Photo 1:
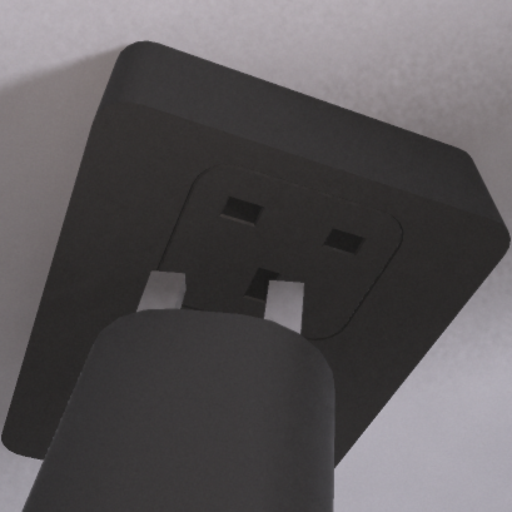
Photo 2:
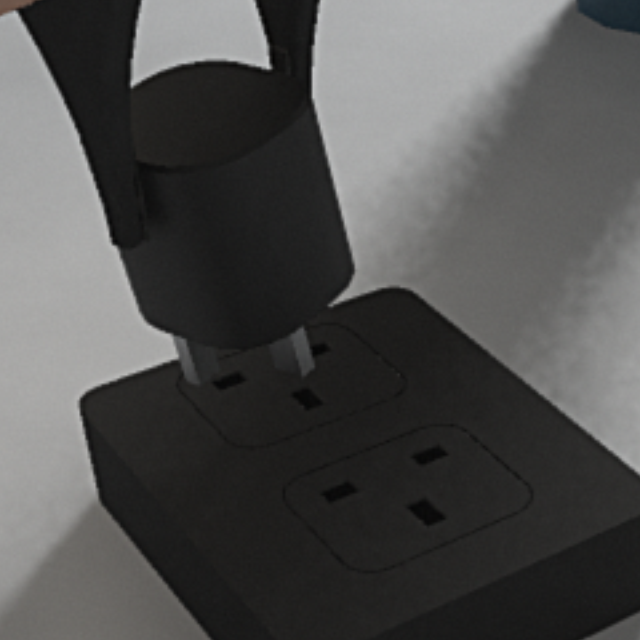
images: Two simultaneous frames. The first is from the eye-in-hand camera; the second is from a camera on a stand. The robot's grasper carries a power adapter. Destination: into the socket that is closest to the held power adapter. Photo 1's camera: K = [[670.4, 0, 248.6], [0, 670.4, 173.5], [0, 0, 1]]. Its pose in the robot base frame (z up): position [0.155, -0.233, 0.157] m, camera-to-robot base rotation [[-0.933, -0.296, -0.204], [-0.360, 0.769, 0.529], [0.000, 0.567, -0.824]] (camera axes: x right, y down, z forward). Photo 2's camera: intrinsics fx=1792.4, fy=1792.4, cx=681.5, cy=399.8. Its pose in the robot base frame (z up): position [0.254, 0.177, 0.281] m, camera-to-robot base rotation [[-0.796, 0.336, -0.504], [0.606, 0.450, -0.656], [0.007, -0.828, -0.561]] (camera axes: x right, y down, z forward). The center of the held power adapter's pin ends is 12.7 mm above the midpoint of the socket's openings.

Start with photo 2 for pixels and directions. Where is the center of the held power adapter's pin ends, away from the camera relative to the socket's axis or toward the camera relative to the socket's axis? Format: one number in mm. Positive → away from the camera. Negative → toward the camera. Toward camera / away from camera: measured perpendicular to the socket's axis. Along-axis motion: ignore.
-9.5

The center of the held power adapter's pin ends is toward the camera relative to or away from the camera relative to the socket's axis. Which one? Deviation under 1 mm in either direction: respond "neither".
toward

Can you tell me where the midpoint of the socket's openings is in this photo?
(292, 383)

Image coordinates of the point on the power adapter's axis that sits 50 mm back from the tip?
(211, 165)

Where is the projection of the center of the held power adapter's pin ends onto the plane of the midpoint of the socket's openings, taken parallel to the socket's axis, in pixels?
(276, 408)

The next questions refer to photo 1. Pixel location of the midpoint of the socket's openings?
(275, 261)

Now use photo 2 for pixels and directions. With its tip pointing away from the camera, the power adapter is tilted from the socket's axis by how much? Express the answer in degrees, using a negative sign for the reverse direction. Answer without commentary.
+3

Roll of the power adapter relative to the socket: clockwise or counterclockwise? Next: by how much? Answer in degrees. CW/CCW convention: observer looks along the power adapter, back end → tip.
counterclockwise, 21°

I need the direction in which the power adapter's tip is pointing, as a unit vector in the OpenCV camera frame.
[0.10, 0.78, 0.62]

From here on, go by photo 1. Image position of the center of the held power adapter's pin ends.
(228, 320)

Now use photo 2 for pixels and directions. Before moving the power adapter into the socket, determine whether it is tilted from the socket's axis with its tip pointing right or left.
right

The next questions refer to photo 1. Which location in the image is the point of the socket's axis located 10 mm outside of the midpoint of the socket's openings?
(277, 295)

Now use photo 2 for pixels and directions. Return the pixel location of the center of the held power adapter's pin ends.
(270, 360)

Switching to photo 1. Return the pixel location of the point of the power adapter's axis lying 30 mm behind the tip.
(200, 457)

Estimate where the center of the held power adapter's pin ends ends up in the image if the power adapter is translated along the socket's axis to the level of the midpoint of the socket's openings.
(229, 275)

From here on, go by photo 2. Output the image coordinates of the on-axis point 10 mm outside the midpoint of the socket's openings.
(286, 346)

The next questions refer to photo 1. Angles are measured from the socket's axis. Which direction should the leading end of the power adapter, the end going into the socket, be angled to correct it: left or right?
left

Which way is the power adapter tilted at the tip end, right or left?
Right

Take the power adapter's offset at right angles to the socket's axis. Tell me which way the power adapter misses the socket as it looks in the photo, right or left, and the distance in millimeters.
Left, 9.5 millimeters

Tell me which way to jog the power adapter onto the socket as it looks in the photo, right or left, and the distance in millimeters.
Right, 9.5 millimeters
